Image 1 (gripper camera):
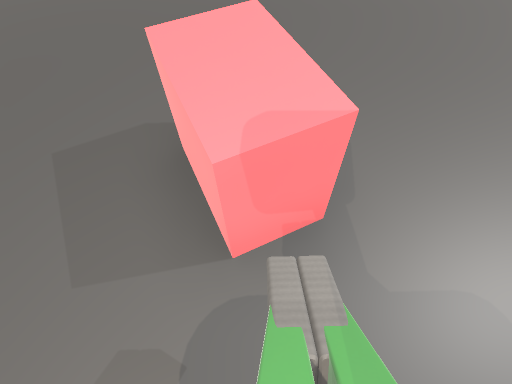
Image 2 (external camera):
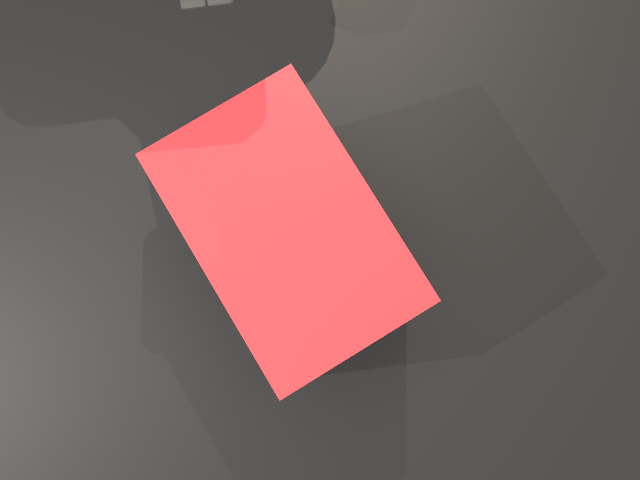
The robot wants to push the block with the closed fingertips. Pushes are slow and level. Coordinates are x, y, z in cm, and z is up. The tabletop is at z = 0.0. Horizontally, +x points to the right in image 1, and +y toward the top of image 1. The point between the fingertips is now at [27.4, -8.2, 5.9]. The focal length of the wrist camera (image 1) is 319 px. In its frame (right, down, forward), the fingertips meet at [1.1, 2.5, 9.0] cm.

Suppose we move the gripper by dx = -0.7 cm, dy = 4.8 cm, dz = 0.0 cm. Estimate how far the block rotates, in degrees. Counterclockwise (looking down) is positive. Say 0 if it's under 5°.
0

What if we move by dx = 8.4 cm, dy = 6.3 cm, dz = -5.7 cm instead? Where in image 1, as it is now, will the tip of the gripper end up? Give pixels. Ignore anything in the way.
[435, 195]
